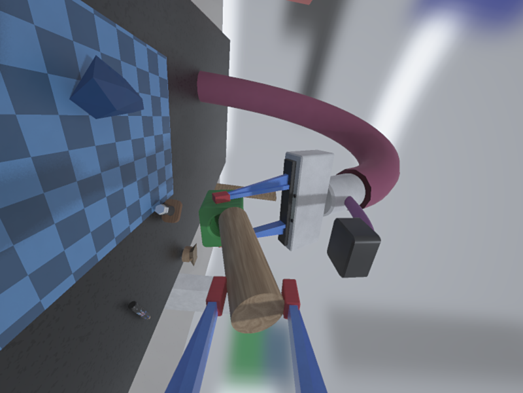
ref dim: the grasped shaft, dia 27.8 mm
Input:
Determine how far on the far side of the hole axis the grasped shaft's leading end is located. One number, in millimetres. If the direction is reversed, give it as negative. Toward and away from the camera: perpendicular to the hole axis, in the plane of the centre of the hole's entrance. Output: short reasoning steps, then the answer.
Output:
Leading end at (233, 220), hole at (223, 227)
Gap along the axis ≈ 4.2 mm
Pushed straight in, it lands at (233, 217)
Its miss has a component of 10.0 px closer to the camera
Scale that way ≈ 0.88 px/mm
Offset = 10.0 / 0.88 = 11.4 mm
So: -11.4
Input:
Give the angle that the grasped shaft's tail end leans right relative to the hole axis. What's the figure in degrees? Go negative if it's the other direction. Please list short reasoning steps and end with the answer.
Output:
Leading end at (233, 220)
50 mm back along its center line: (243, 255)
If it were straight, that would be at (230, 257)
The difference has a component of 12.0 px right
At about 1.43 px/mm, that's 12.0 / 1.43 = 8.4 mm
Its tail end leans asin(8.4 / 50) = 10° that way, so its leading end points left
So: +10
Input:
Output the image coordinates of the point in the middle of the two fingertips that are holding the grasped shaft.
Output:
(254, 284)
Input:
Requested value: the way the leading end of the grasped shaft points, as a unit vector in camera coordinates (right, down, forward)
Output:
[-0.27, -0.38, 0.88]
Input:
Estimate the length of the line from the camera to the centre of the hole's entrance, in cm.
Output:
18.5 cm
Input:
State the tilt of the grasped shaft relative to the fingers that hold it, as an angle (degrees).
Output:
17 degrees
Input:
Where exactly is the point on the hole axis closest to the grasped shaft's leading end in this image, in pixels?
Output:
(223, 229)
